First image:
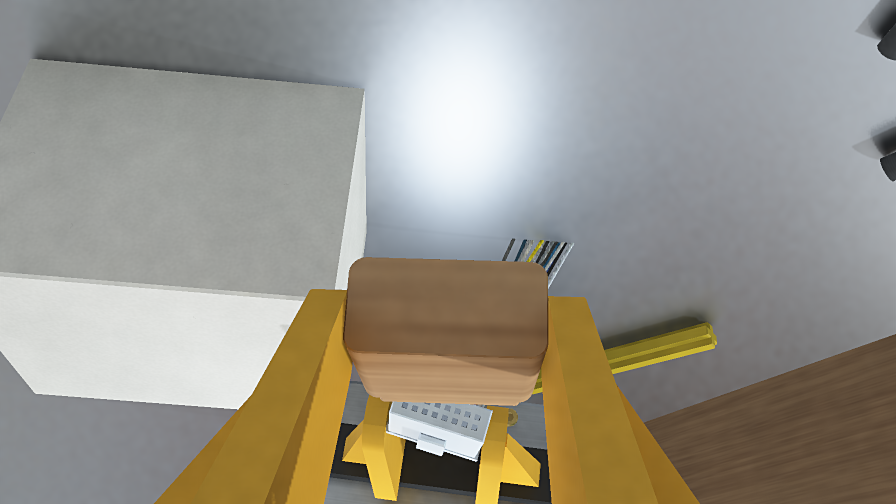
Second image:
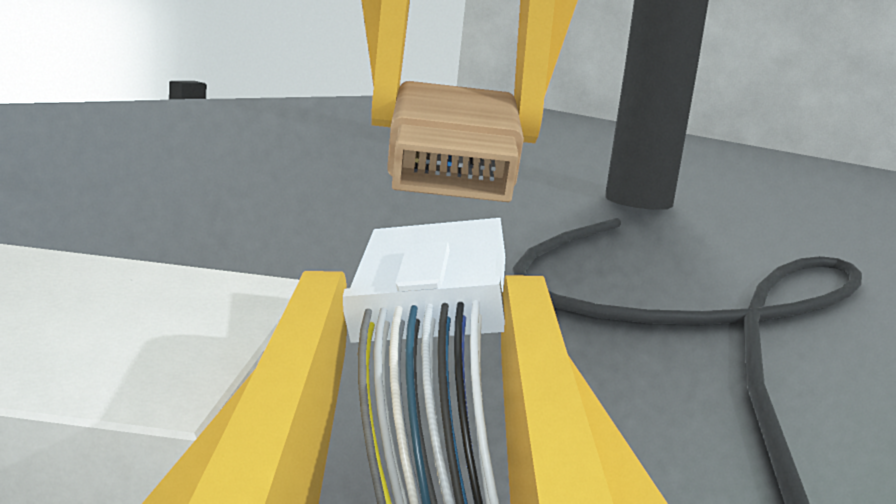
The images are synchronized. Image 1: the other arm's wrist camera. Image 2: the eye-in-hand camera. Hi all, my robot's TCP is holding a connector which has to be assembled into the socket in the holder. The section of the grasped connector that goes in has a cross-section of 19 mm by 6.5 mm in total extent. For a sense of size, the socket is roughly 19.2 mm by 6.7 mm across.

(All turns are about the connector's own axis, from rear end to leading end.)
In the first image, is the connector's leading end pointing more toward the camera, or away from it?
Toward

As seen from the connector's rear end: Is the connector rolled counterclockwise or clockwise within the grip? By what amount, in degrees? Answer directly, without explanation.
Counterclockwise, 9°
